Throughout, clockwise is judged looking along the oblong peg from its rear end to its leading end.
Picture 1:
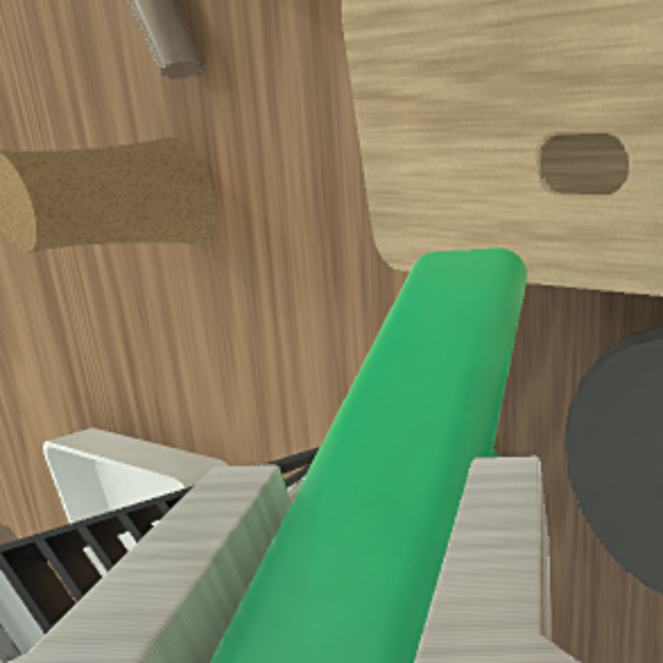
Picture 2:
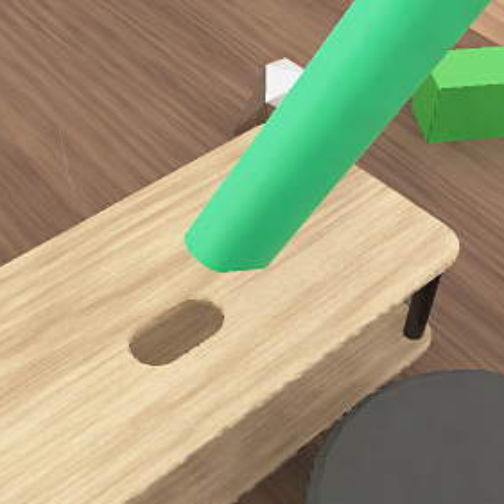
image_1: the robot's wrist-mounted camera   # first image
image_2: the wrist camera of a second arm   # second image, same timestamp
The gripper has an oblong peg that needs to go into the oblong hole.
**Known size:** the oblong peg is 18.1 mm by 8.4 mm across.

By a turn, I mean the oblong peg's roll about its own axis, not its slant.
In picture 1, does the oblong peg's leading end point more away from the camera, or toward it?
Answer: away

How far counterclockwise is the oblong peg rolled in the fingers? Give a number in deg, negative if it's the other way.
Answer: +2

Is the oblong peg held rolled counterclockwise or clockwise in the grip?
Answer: counterclockwise
